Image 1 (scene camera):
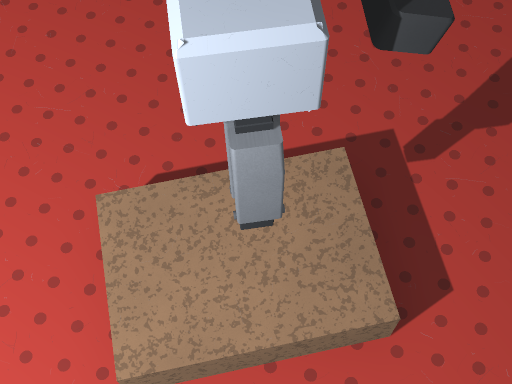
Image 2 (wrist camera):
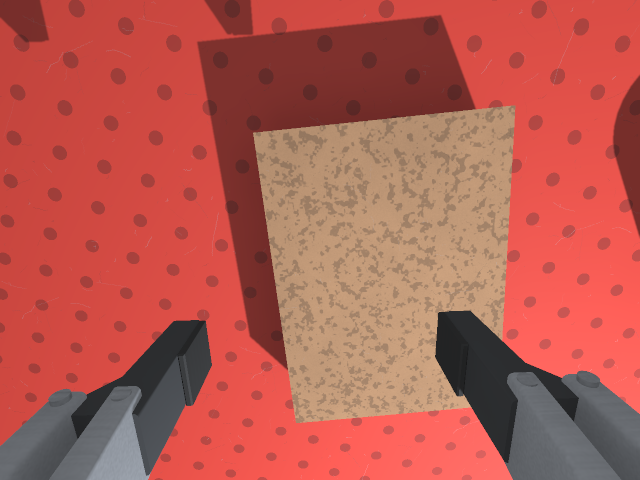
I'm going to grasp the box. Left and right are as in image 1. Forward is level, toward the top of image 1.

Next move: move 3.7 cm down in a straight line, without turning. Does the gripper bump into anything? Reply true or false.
false
